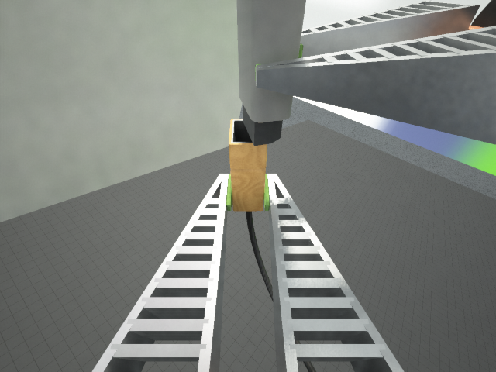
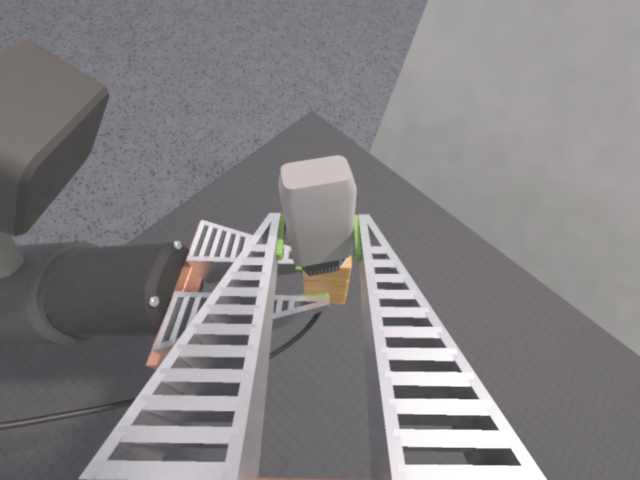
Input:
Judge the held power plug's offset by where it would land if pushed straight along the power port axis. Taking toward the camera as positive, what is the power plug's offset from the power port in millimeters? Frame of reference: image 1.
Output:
2.2 mm
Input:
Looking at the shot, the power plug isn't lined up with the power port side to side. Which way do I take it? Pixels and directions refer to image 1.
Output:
Left
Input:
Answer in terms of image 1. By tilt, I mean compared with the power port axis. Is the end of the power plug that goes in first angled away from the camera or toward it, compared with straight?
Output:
away
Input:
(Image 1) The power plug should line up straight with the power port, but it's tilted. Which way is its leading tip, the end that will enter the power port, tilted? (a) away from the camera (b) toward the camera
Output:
a
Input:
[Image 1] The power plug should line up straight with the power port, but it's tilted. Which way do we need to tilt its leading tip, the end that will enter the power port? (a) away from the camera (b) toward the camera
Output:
b
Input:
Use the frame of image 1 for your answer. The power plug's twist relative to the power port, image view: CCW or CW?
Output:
CCW
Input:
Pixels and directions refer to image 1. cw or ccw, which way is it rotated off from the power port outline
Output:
ccw
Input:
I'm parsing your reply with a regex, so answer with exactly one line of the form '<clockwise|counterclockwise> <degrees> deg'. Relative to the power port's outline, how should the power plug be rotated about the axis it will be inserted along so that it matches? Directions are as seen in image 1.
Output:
clockwise 13 deg
